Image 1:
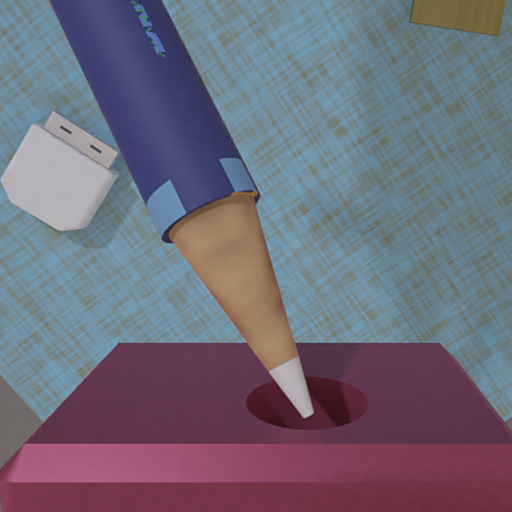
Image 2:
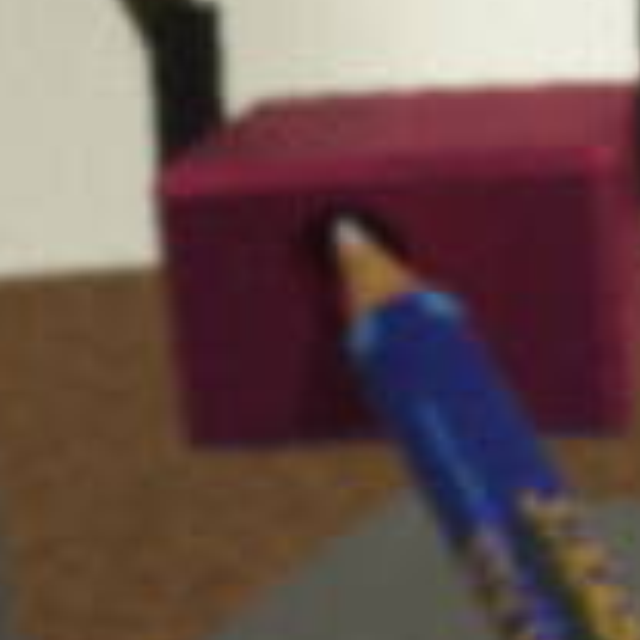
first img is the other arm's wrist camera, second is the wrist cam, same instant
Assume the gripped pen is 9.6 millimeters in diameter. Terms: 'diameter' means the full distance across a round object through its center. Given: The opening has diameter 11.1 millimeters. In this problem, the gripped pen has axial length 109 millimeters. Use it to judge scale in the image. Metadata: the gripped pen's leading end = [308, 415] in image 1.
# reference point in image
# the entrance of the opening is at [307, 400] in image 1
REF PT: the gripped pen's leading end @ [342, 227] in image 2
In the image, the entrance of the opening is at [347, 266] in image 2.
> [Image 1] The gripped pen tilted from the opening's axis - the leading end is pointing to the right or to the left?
Right
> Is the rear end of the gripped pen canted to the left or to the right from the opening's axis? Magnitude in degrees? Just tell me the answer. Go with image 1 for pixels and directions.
27 deg left
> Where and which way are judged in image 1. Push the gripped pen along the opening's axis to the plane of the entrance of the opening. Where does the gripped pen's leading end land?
[308, 419]
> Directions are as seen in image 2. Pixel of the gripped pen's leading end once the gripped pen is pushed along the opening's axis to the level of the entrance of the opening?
[343, 226]
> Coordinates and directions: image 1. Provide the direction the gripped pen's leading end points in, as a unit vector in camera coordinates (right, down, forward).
[0.45, 0.88, -0.15]
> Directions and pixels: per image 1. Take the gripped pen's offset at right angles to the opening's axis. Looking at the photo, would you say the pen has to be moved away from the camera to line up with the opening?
Yes
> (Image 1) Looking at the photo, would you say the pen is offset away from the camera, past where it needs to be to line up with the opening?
No
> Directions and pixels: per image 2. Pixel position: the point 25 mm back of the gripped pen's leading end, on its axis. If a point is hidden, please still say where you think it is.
[429, 380]
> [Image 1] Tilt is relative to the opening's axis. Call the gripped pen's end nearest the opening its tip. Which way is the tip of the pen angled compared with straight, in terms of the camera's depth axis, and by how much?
Toward the camera, 19°
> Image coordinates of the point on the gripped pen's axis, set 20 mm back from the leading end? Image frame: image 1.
[207, 208]
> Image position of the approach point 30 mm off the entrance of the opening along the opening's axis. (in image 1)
[308, 53]
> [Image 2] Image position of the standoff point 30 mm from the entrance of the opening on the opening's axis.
[258, 376]
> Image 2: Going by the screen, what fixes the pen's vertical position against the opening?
Bring it lower
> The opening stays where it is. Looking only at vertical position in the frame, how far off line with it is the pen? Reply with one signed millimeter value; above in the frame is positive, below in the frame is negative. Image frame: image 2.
+3.8 mm
